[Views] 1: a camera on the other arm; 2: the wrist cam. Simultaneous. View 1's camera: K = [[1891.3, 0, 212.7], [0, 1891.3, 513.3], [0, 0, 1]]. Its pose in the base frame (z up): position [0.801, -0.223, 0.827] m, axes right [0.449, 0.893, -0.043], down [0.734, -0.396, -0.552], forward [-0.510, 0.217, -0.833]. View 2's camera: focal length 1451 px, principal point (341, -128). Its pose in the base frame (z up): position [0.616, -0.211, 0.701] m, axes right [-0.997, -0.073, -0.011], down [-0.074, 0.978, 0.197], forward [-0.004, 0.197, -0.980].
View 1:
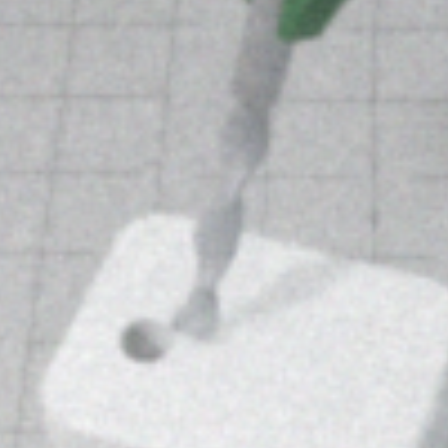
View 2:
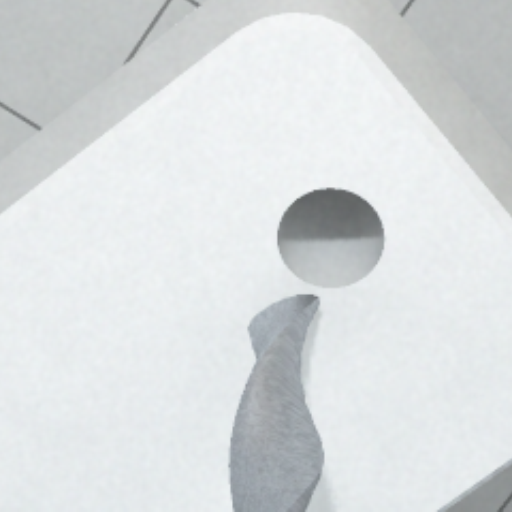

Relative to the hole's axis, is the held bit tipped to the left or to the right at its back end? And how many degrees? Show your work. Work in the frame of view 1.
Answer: Leading end at (192, 332)
50 mm back along its center line: (257, 83)
If it were straight, that would be at (174, 113)
The difference has a component of 86.9 px to the right
At about 6.87 px/mm, that's 86.9 / 6.87 = 12.6 mm
Its back end leans asin(12.6 / 50) = 15° that way, so its leading end points to the left
Answer: right, 15 deg

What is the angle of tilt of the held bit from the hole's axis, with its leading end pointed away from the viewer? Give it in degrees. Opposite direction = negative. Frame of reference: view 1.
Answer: -8

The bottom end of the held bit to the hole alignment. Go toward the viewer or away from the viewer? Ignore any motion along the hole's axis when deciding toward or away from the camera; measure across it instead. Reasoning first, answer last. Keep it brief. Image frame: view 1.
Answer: View 1: leading end at (192, 332), hole at (146, 340)
View 2: leading end at (283, 315), hole at (330, 238)
Let g be the gap along the axis, d the offset away from view 1's camera, and s the offset to the right in view 1
s ≈ 7.6 mm
In view 1 it looks 0.4 mm out along the axis: 0.63 g + 0.78 d - 0.01 s = 0.4
In view 2 it looks -3.9 mm across the axis (right is positive): 0.92 d - 0.4 s = -3.9
Solving: g = 1.9 mm, d = -0.9 mm
Answer: away

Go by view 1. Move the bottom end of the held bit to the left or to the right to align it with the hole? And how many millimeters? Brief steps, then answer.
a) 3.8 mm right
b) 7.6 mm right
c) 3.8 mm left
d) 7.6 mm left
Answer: Leading end at (192, 332), hole at (146, 340)
Gap along the axis ≈ 2.0 mm
Pushed straight in, it lands at (192, 340)
Its miss has a component of 45.7 px to the right
Scale that way ≈ 5.99 px/mm
Offset = 45.7 / 5.99 = 7.6 mm
Answer: d
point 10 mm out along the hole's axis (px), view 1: (142, 301)
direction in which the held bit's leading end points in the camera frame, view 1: [-0.20, 0.66, 0.72]
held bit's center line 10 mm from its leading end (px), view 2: (279, 404)
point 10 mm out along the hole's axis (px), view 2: (328, 292)
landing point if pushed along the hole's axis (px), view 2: (284, 304)

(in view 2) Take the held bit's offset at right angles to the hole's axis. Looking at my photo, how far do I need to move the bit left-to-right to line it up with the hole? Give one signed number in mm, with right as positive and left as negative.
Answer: +3.7 mm

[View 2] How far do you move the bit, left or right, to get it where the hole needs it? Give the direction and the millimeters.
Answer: 3.7 mm right
